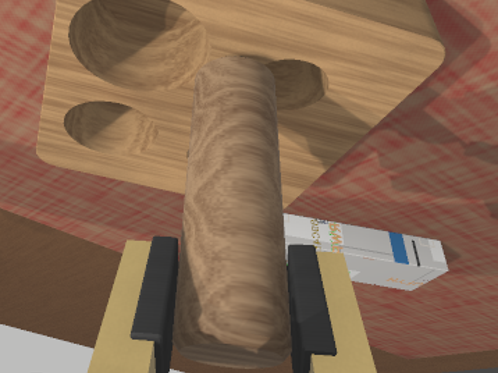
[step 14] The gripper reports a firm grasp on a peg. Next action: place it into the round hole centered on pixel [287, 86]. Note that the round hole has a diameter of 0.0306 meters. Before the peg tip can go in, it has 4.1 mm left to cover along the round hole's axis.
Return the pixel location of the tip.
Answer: (234, 79)
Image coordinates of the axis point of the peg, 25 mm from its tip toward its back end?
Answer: (233, 137)
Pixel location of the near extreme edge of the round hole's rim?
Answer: (287, 59)
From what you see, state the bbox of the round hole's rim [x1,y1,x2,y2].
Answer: [246, 59, 328, 110]
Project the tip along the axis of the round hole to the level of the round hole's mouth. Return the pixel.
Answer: (234, 70)
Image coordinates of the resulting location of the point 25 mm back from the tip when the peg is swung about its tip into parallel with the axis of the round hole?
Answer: (233, 137)
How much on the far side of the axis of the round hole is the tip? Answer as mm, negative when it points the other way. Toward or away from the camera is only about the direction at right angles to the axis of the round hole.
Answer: -10
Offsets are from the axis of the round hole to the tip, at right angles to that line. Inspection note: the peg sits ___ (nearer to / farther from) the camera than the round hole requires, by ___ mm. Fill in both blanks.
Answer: Nearer to, 10 mm
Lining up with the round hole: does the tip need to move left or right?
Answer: right
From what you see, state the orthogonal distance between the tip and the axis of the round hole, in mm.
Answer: 22
